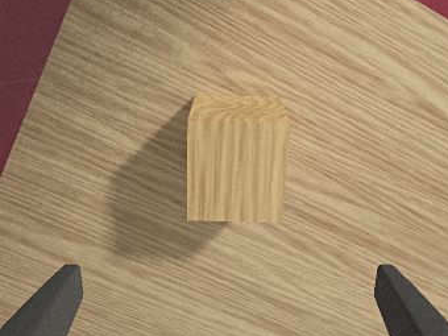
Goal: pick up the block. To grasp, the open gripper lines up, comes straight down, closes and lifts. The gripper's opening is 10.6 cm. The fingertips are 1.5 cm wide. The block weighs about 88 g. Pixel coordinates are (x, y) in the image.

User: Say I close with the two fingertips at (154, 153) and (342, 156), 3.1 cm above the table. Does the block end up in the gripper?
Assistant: Yes.
